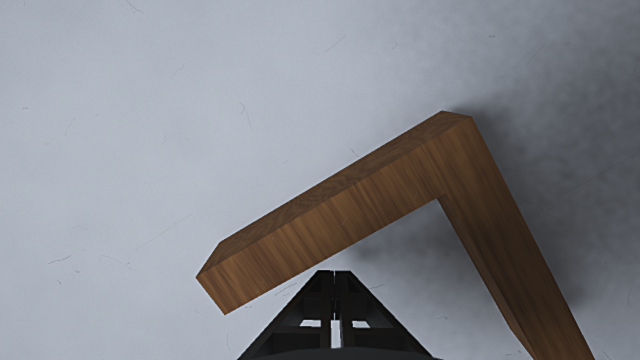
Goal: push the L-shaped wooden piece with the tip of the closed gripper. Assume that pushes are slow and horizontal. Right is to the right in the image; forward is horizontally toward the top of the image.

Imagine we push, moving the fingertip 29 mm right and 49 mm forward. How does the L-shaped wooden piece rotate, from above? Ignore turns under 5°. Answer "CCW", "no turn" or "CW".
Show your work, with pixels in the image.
The push goes from (333, 280) to (429, 138).
In the image, it goes mostly up.
The center of mass is at (413, 233). Projected to the push's height, it's at (415, 237).
The push's line passes left of the center of mass.
Pushing up, left of the center of mass, turns it clockwise.
Answer: CW

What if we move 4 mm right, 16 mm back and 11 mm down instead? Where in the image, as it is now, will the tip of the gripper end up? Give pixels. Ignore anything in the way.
(342, 301)
